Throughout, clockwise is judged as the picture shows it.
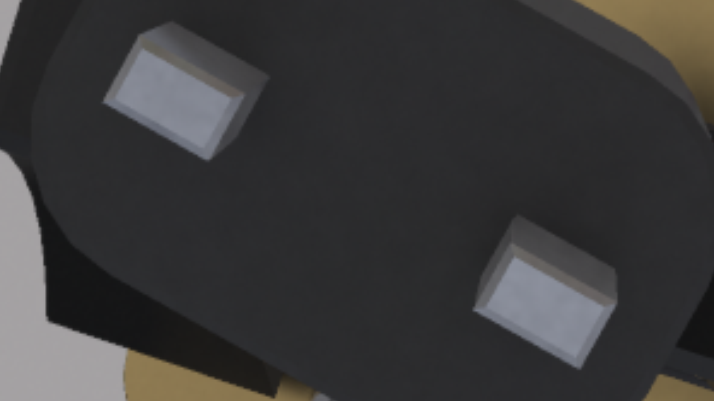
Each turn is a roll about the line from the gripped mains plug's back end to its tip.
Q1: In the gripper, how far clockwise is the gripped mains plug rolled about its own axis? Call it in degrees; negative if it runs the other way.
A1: 13.3
